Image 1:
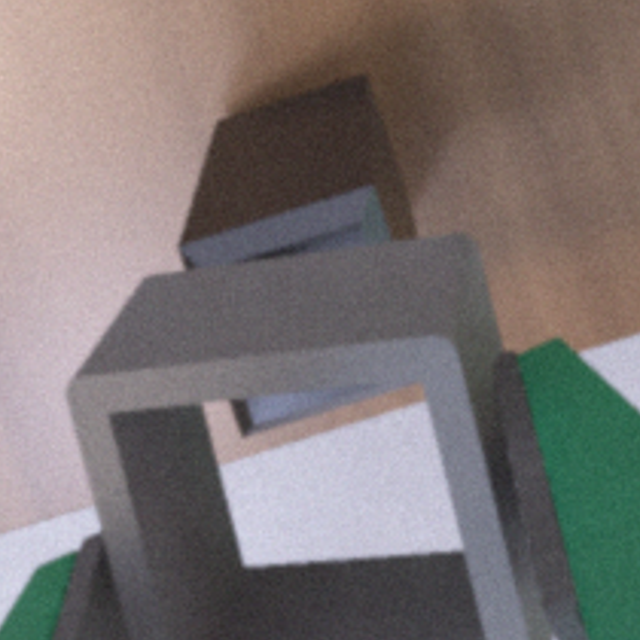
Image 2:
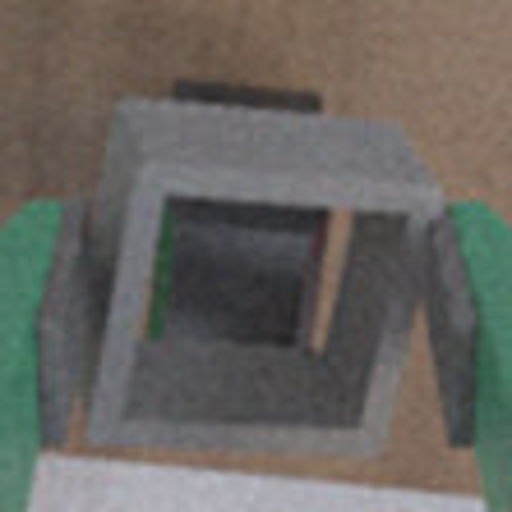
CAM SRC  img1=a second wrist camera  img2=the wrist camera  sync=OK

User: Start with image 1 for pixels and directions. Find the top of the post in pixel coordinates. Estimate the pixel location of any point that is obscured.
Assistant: [306, 323]
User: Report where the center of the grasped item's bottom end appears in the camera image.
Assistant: [343, 422]
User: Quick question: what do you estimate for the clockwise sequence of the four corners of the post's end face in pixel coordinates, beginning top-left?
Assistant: [203, 272], [358, 222], [409, 375], [254, 424]
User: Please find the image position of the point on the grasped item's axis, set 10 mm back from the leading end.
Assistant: [315, 504]
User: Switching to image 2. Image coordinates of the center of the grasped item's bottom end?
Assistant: [234, 241]
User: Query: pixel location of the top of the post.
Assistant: [236, 288]
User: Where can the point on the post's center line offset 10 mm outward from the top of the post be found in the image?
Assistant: [235, 337]
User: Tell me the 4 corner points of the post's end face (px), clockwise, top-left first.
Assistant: [176, 221], [311, 236], [294, 354], [162, 340]
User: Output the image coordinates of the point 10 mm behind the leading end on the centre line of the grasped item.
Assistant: [254, 289]
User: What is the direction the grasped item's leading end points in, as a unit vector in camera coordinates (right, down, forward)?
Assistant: [-0.21, -0.30, 0.93]
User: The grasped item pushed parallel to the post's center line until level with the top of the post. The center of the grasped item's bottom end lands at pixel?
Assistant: [235, 225]
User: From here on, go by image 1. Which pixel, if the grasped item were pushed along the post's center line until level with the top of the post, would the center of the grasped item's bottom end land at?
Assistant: [343, 399]
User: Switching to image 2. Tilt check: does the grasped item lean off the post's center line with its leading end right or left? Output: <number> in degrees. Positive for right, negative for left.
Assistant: -12
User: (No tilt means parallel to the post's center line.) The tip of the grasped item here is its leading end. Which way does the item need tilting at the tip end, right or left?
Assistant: Right
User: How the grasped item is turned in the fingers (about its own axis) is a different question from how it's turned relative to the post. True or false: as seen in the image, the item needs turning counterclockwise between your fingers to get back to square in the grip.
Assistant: True
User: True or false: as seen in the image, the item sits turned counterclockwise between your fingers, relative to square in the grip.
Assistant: False
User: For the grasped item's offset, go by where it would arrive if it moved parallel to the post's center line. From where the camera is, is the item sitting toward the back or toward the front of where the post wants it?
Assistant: front
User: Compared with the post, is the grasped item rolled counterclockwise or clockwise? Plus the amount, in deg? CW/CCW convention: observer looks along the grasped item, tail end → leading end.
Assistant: 4° clockwise
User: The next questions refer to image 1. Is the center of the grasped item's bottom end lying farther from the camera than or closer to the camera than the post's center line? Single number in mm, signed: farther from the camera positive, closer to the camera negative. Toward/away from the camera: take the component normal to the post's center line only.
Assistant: 6.6
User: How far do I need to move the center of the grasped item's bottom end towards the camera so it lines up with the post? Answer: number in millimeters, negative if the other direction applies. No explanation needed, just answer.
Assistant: 6.6
